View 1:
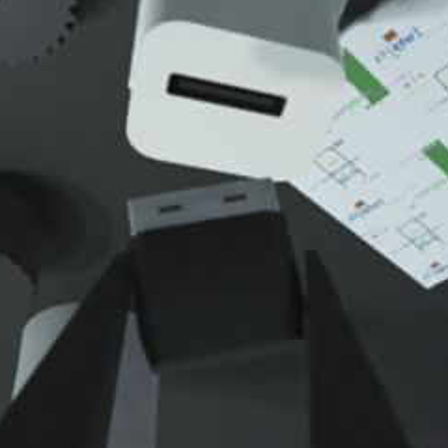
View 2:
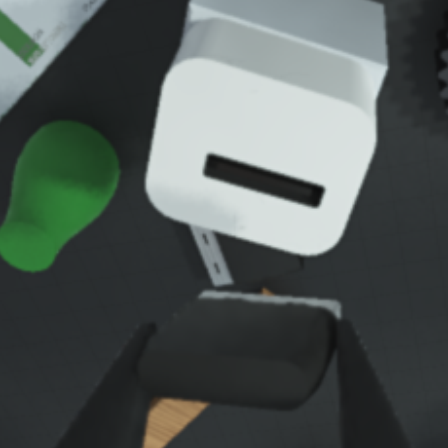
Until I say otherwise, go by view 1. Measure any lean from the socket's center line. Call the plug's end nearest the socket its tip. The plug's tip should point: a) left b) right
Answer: b

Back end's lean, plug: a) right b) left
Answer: a

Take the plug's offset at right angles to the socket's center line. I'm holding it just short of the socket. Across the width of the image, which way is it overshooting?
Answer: To the left.

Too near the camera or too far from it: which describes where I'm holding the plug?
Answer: Too near the camera.

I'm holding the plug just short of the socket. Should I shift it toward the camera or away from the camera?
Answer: I should shift it away from the camera.

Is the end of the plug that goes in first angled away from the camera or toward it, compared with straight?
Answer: toward

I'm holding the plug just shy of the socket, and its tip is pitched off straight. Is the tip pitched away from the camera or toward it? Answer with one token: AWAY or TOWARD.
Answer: TOWARD

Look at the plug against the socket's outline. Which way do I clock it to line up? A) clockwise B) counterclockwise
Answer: A
